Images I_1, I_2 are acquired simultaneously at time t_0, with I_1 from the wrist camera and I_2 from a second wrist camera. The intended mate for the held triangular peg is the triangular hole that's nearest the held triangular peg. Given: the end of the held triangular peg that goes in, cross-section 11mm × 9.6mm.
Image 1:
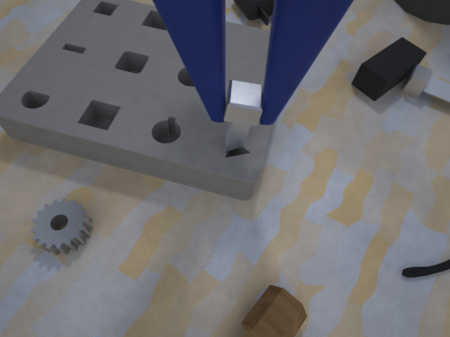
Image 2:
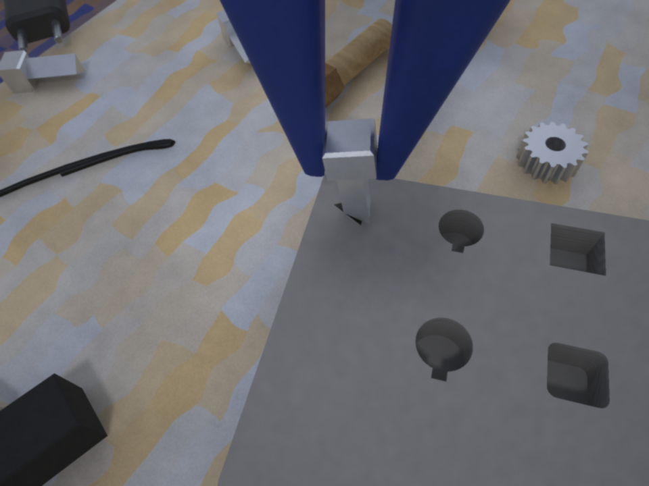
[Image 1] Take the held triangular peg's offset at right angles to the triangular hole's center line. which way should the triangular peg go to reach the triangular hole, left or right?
right
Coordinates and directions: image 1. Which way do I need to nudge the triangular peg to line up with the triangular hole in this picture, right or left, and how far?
Right, 2.6 mm
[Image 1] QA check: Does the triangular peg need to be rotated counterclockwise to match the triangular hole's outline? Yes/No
No
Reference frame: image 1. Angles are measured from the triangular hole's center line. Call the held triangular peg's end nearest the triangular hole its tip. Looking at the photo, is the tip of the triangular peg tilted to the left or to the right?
To the left.
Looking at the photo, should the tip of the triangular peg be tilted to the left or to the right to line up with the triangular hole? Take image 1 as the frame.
To the right.
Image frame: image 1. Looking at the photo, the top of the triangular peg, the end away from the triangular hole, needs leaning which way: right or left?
left
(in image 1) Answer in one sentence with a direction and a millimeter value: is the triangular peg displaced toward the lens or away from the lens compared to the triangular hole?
It is displaced 2.0 mm away from the lens.
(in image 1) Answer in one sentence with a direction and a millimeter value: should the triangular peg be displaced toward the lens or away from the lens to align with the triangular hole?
It should be displaced 2.0 mm toward the lens.
